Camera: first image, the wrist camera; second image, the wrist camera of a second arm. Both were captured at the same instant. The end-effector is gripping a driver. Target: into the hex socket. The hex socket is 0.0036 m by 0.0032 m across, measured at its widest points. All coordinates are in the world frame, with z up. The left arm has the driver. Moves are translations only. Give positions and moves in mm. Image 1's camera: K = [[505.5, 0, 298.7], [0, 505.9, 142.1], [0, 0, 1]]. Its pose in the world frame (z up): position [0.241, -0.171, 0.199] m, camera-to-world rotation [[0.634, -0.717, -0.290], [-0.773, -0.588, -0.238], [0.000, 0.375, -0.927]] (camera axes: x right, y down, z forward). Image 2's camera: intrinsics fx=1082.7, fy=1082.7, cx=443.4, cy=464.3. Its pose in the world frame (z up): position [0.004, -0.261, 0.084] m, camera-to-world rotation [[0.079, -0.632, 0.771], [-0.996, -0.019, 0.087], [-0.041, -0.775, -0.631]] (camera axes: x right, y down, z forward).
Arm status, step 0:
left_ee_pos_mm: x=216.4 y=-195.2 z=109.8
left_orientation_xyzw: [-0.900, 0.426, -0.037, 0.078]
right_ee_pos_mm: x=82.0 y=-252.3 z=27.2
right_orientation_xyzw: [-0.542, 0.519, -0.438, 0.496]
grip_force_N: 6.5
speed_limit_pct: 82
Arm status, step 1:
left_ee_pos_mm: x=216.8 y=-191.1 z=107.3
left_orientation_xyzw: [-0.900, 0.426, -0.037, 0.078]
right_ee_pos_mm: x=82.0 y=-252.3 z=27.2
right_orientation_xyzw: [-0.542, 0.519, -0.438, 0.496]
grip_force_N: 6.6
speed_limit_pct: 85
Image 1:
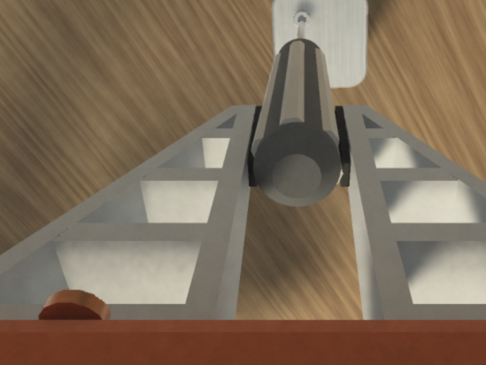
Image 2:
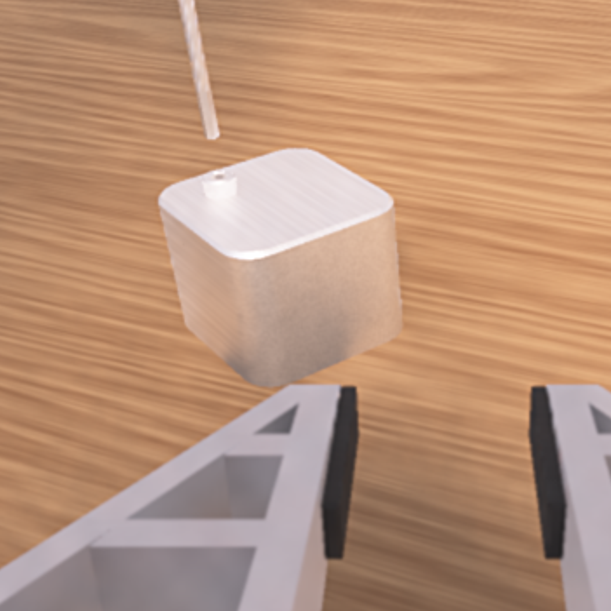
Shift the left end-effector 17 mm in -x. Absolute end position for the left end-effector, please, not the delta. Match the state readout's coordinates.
x=199.8 y=-191.1 z=107.3

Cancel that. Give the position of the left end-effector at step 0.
x=216.4 y=-195.2 z=109.8

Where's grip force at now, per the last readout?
6.6 N

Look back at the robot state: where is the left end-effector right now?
x=216.8 y=-191.1 z=107.3
